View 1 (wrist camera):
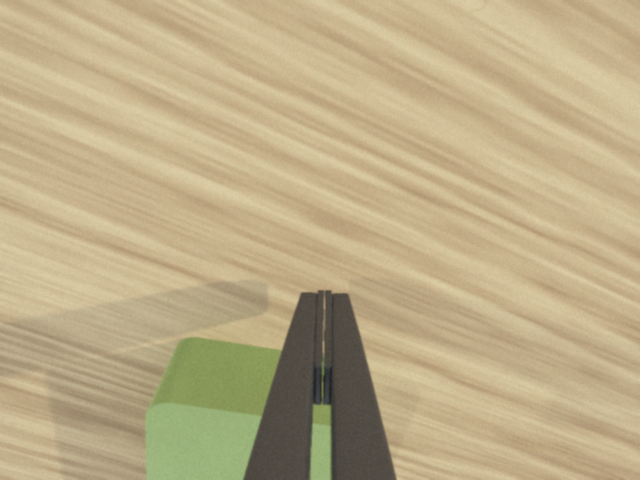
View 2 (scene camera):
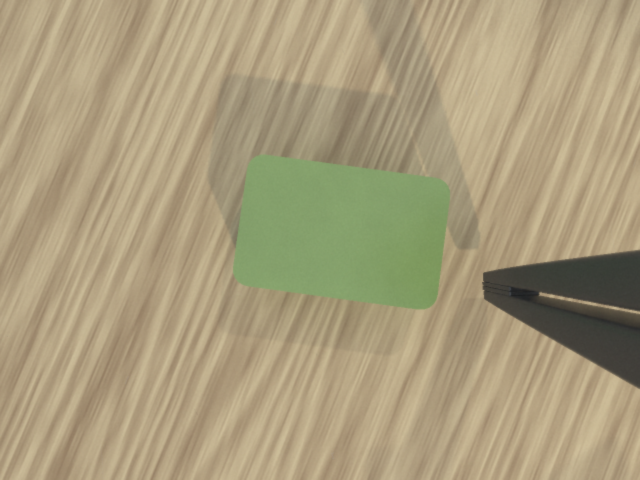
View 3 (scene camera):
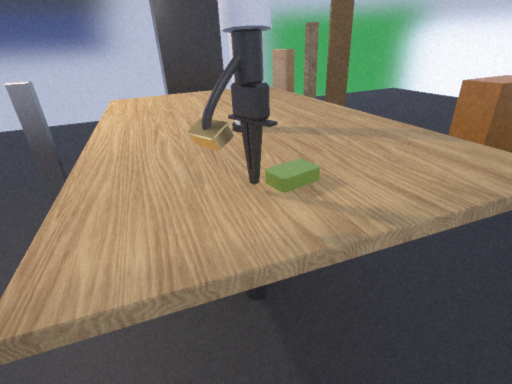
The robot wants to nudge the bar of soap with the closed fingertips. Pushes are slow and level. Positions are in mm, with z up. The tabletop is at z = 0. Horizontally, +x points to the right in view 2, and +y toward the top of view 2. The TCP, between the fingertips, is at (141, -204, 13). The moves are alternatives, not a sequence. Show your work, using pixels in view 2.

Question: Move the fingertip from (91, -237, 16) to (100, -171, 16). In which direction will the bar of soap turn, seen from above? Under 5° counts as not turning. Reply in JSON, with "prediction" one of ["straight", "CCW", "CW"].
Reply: Center of mass: (340, 233)
Path: (388, 356) to (407, 213)
Looking along the push, its line passes 29 mm right of the center of mass.
Pushing on the right turns it counterclockwise.
Answer: {"prediction": "CCW"}

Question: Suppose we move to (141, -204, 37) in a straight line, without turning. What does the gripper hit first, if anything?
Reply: Path of the gripper's tip: (494, 285) to (520, 290)
Height above the table: 13 mm to 37 mm
Nothing is in the way.
Answer: Nothing

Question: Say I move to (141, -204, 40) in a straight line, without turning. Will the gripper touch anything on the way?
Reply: Path of the gripper's tip: (494, 285) to (523, 290)
Height above the table: 13 mm to 40 mm
Nothing is in the way.
Answer: No.
